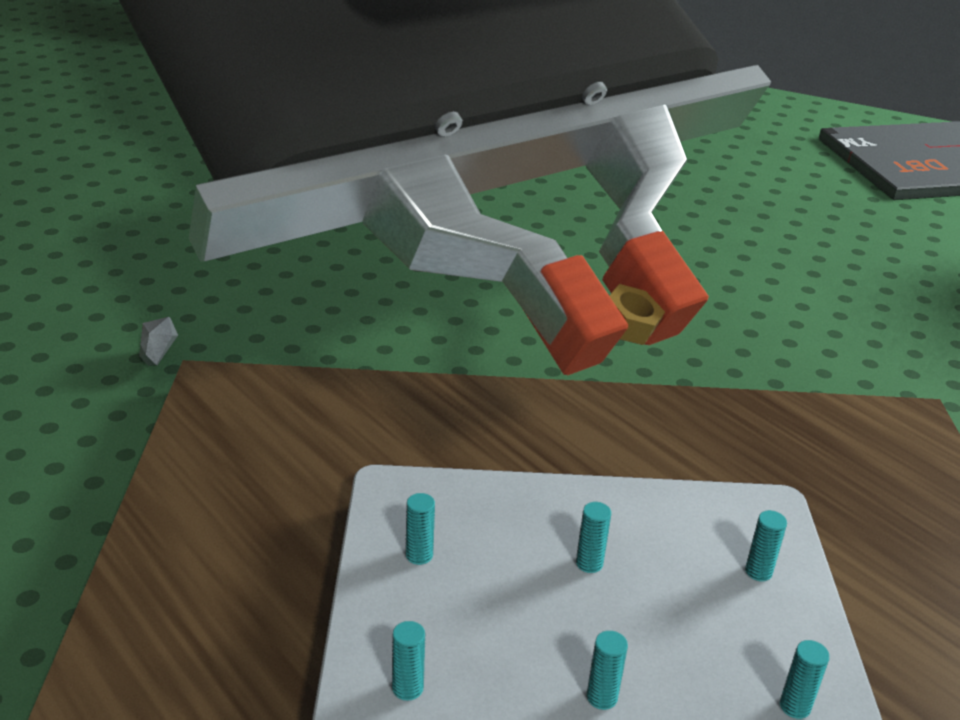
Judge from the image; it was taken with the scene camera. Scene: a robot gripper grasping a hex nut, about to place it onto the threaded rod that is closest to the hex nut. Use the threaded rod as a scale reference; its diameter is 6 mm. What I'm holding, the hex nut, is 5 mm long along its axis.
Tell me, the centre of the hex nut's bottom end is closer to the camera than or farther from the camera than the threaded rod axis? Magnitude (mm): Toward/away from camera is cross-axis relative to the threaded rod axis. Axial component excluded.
0 mm

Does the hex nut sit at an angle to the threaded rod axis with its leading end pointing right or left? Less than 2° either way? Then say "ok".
left

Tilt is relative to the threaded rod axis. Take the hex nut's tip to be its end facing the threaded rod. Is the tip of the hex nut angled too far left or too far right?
Too far left

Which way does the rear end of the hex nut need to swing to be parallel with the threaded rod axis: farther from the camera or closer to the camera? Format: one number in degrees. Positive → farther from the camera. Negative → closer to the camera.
4

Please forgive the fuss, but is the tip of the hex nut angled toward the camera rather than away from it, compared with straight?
No
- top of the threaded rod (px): (597, 510)
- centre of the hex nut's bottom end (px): (625, 325)
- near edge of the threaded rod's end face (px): (596, 519)
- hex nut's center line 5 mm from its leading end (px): (636, 304)
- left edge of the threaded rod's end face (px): (583, 508)
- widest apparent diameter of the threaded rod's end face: 28 px
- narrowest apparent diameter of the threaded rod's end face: 19 px
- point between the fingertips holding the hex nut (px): (638, 336)
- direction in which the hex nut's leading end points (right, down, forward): [-0.33, 0.71, 0.63]
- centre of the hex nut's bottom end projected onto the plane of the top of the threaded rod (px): (597, 510)
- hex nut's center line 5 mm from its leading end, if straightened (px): (628, 301)
